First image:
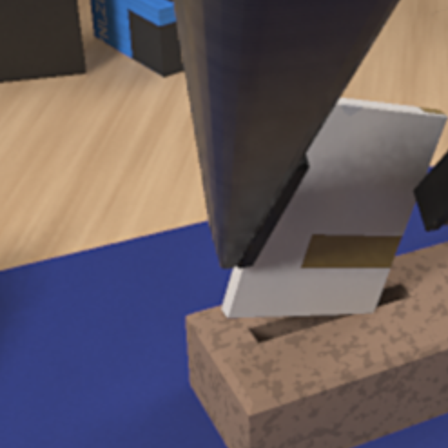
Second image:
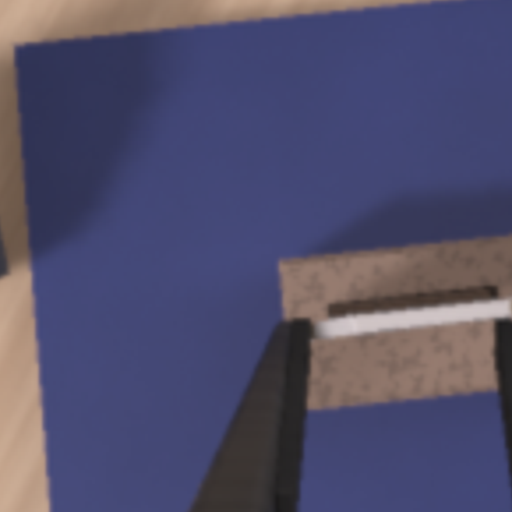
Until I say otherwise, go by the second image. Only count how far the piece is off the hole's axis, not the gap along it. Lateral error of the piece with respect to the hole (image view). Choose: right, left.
Left
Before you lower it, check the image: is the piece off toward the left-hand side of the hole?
Yes
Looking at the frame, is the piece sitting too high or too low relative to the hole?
Too low
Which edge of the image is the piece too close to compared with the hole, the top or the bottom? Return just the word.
bottom
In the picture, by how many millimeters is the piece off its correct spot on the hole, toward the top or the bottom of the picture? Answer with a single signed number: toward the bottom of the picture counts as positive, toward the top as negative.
+3.0 mm
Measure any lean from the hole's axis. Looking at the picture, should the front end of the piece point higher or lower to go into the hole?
higher
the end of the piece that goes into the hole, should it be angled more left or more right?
right
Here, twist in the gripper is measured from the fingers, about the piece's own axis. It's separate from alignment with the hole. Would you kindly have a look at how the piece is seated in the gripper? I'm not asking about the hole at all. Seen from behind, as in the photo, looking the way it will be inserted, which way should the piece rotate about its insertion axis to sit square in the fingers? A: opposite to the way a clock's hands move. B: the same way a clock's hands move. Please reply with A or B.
B
